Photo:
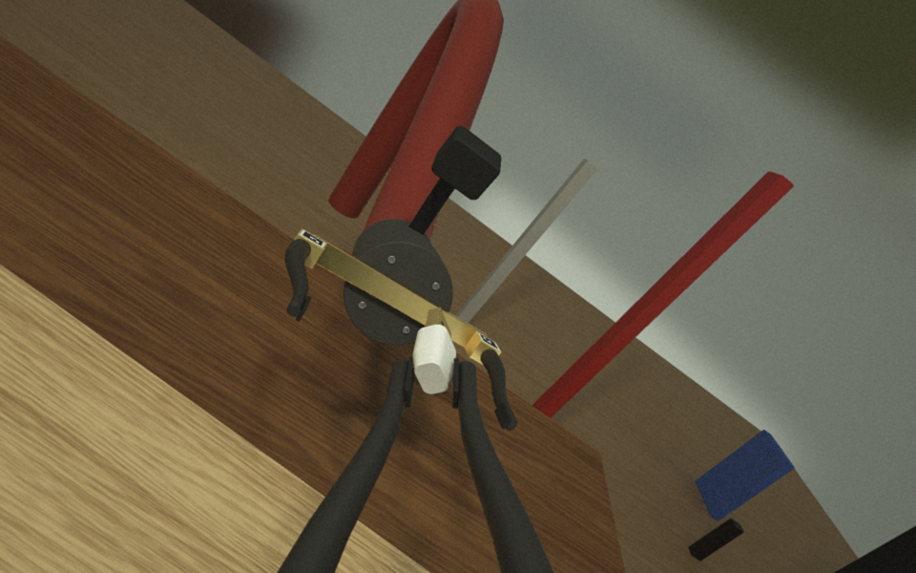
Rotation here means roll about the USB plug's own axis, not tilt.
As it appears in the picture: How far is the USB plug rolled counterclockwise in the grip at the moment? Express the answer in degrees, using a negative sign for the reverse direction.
+20
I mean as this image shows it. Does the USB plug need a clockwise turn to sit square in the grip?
Yes
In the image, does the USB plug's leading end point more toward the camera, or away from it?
Away
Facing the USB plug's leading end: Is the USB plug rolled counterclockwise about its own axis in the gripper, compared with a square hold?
No
